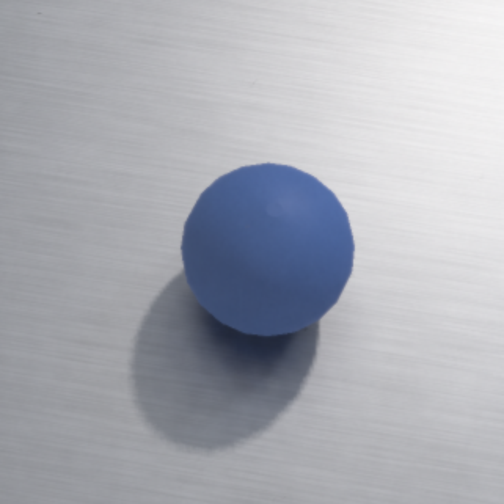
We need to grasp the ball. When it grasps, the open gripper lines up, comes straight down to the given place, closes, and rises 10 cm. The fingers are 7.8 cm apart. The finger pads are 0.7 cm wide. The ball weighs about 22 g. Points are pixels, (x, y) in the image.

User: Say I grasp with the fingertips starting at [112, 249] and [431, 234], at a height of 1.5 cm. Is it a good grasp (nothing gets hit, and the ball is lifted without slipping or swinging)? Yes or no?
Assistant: Yes
